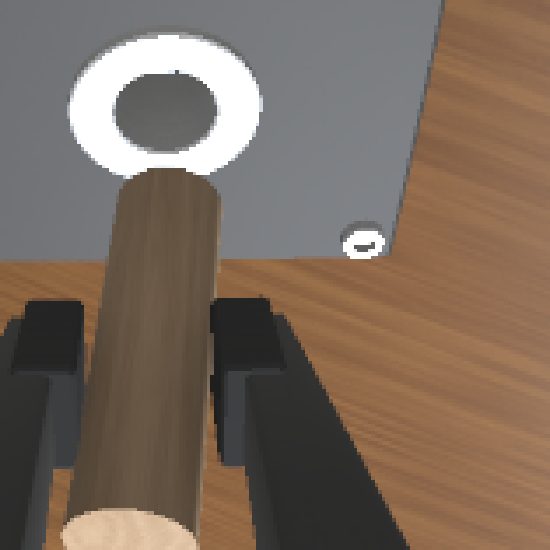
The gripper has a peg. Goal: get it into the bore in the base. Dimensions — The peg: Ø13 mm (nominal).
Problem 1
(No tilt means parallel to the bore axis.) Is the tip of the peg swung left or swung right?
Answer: It's swung right.
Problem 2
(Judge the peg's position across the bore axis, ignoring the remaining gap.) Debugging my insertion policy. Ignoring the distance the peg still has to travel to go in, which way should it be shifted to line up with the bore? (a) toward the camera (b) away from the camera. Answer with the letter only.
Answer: a
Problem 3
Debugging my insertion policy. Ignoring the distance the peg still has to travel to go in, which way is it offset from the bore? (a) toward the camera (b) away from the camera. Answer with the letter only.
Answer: b
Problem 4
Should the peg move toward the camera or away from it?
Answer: toward
